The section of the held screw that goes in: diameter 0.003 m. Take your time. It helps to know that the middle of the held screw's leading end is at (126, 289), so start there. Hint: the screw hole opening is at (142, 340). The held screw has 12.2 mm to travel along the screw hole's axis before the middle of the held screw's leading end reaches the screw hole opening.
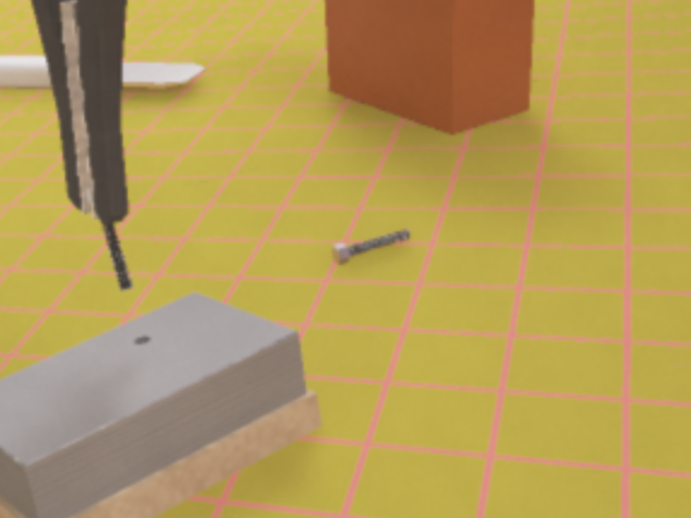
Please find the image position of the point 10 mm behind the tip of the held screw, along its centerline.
(112, 241)
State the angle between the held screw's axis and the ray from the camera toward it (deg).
81.6°
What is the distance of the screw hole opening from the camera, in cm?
22.2 cm
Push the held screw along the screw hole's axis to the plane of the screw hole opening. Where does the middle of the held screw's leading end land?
(138, 343)
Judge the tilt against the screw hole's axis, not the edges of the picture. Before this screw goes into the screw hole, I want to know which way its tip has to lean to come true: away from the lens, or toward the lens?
Away from the lens
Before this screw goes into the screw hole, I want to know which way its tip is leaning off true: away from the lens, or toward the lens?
Toward the lens
